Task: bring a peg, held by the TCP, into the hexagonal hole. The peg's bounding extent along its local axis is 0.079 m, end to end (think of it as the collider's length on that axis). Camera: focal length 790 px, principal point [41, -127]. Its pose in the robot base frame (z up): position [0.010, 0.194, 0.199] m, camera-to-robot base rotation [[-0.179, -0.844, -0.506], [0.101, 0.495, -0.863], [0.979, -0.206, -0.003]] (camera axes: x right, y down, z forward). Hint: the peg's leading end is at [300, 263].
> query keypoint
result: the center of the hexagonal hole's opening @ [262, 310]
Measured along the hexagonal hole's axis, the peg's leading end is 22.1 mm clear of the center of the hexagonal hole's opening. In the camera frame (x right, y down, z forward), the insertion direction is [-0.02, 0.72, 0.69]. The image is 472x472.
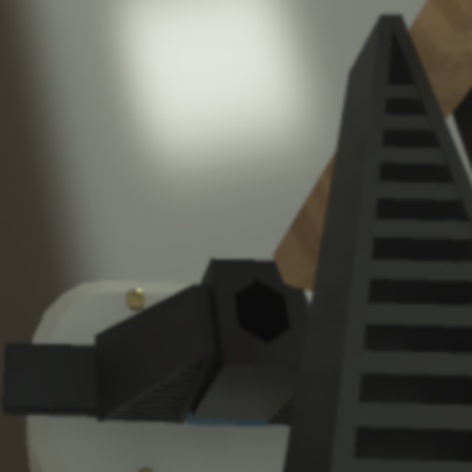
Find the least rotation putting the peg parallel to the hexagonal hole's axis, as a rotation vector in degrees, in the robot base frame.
[0, 0, 0]
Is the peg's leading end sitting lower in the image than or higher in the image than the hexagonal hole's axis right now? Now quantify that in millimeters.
0.6 mm higher
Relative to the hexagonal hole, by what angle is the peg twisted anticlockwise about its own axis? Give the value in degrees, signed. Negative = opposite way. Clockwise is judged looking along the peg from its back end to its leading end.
14
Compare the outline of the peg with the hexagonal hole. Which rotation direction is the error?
Counterclockwise
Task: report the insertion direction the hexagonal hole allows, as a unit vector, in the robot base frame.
[-0.95, -0.24, -0.17]
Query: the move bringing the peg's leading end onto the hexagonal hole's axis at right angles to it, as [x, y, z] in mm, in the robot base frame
[0.3, 0.3, -2.0]
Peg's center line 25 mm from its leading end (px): [343, 201]
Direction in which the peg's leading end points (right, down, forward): [-0.02, 0.71, 0.70]
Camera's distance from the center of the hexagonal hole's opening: 17.6 cm
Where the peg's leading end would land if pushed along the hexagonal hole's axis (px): [271, 307]
